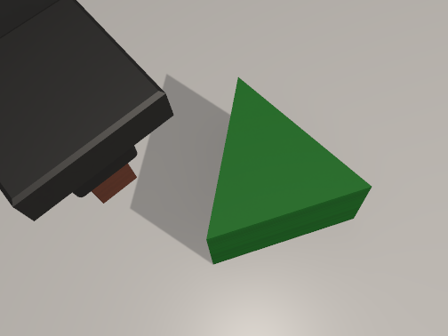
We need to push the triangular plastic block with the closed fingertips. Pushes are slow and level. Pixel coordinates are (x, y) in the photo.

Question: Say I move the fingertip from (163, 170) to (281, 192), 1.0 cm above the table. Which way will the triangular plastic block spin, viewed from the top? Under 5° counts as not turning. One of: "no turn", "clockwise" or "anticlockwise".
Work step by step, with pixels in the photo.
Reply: In the photo, it goes mostly right.
The center of mass is at (270, 181). Projected to the push's height, it's at (269, 189).
The push's line passes through the center of mass.
Pushing right, through the center of mass, slides it with almost no turn.
Answer: no turn
